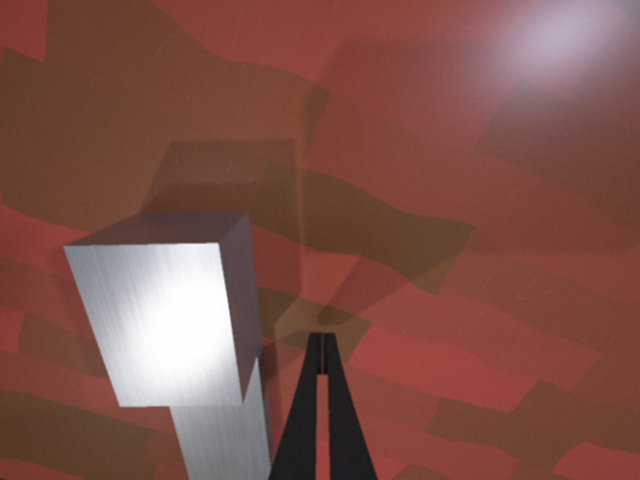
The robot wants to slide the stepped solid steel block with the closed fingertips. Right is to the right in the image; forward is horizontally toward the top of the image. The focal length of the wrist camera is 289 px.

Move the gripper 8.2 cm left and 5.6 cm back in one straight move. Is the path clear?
No

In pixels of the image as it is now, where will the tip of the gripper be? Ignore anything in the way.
(177, 415)
